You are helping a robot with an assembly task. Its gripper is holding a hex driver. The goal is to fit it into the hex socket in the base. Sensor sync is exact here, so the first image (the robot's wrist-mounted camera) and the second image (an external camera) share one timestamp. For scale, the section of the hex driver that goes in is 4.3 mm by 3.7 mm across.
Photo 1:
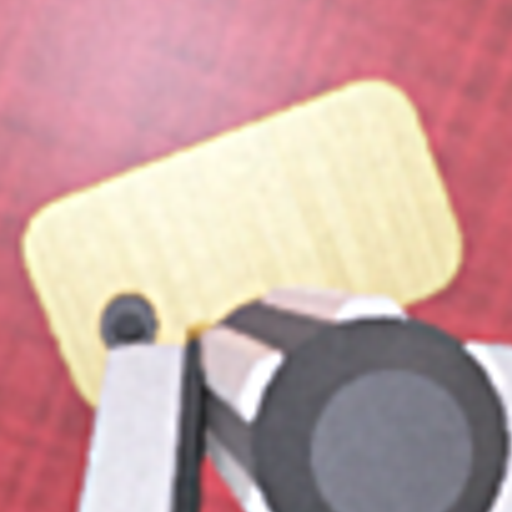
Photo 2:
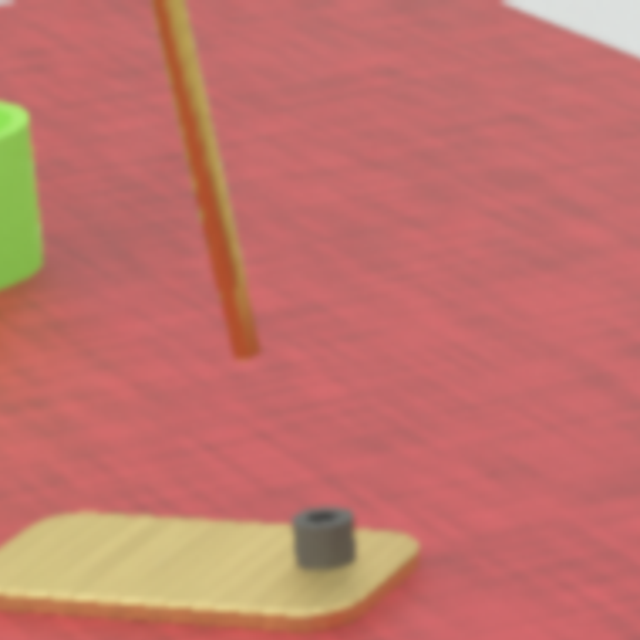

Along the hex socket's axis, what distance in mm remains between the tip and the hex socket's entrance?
21.4 mm
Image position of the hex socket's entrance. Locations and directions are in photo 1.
(128, 328)
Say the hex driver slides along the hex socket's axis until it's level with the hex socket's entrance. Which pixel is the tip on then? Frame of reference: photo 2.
(261, 510)
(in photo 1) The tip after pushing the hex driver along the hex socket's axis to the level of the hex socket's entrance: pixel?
(196, 310)
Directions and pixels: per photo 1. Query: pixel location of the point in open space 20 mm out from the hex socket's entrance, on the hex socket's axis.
(126, 353)
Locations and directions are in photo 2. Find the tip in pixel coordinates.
(247, 355)
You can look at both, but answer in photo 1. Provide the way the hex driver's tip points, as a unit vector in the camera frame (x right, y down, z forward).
[-0.14, -0.04, 0.99]
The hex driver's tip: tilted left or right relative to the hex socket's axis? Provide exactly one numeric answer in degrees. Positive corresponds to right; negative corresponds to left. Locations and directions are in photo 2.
7
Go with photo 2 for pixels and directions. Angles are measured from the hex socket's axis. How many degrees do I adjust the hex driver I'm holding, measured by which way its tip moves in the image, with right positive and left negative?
-7°
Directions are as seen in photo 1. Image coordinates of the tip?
(200, 336)
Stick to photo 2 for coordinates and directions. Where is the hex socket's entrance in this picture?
(322, 516)
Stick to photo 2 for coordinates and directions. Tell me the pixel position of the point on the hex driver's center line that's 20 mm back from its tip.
(215, 212)
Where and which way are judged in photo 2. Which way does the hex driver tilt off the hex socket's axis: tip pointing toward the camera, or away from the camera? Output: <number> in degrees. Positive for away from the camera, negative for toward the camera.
2
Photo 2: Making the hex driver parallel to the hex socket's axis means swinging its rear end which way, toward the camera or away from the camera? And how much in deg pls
Away, 2 deg
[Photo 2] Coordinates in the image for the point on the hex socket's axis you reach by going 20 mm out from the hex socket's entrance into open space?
(310, 371)
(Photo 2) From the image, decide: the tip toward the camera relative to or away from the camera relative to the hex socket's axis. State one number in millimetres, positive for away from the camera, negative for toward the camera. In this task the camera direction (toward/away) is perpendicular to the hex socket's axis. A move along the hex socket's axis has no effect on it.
5.3
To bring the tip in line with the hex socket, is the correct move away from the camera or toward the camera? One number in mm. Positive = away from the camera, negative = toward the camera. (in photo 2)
-5.3
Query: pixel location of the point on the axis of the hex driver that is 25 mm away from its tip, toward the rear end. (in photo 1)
(217, 346)
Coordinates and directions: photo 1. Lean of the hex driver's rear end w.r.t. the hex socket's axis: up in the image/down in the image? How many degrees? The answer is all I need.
Up, 7 deg
